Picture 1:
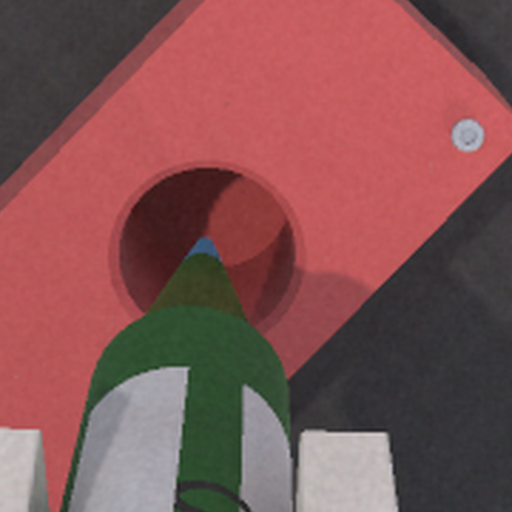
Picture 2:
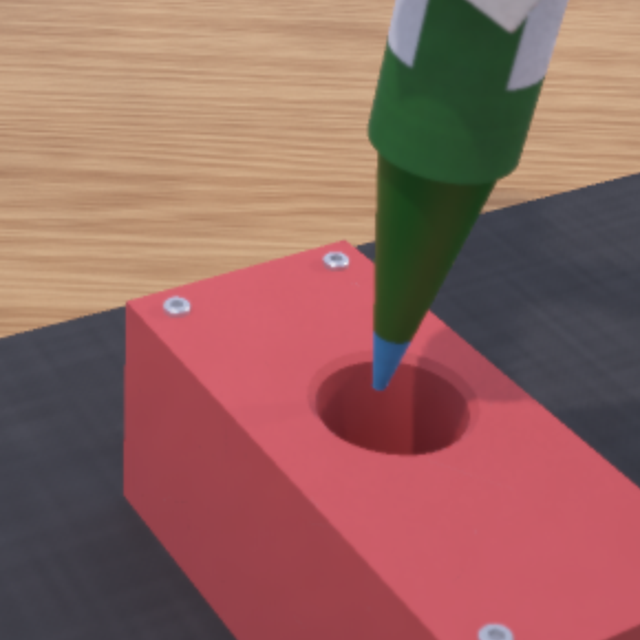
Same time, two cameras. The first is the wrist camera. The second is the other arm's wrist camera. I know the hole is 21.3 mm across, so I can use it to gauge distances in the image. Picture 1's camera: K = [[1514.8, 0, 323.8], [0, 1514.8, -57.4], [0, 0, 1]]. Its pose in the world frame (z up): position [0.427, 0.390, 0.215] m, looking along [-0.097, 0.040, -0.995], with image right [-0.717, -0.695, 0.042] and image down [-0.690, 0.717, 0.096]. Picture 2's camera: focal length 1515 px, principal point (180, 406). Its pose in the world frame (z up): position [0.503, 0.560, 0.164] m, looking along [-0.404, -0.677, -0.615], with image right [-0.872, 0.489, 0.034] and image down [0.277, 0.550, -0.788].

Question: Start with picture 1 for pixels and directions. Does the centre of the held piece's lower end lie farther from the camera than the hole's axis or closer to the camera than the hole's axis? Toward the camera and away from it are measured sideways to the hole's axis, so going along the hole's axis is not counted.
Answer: Closer
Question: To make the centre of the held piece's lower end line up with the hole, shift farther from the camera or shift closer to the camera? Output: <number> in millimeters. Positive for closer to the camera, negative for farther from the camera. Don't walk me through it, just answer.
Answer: -2.1
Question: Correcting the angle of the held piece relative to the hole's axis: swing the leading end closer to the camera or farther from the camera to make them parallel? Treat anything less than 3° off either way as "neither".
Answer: Farther
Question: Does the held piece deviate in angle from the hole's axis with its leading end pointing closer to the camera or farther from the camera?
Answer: Closer
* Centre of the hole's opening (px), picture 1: (207, 257)
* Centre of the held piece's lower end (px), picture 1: (205, 244)
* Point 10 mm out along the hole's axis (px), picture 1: (203, 283)
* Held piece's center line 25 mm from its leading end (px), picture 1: (195, 337)
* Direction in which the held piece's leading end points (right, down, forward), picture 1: [-0.04, -0.19, 0.98]
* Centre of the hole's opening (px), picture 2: (393, 400)
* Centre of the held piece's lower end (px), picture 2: (379, 386)
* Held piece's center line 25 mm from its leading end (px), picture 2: (419, 233)
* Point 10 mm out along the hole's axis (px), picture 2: (402, 340)
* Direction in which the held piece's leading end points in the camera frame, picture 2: [-0.12, 0.76, 0.63]
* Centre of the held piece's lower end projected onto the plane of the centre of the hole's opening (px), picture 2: (377, 397)
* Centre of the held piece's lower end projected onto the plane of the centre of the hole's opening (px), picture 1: (205, 239)
